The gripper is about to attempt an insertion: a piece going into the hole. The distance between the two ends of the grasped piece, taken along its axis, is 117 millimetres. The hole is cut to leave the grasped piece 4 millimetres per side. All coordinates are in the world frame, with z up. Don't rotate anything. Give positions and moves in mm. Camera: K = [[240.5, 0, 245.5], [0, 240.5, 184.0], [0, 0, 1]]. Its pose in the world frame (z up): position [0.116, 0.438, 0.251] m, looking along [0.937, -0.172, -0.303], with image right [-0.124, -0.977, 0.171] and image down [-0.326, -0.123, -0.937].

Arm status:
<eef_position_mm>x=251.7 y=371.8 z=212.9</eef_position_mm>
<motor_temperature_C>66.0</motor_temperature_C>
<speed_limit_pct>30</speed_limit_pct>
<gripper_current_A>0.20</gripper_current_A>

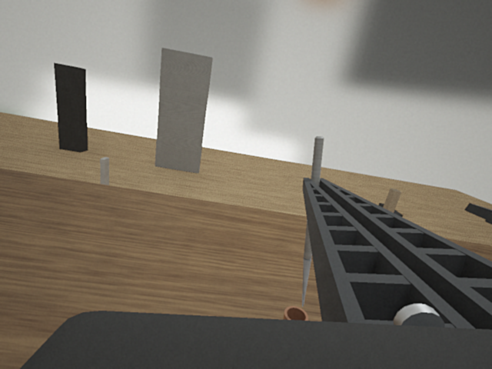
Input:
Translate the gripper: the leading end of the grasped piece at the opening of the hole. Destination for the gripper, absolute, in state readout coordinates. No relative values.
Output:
x=249.3 y=376.0 z=207.4

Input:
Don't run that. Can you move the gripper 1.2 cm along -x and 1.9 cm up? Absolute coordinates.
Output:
x=239.7 y=371.8 z=231.9

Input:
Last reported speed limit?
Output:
30%
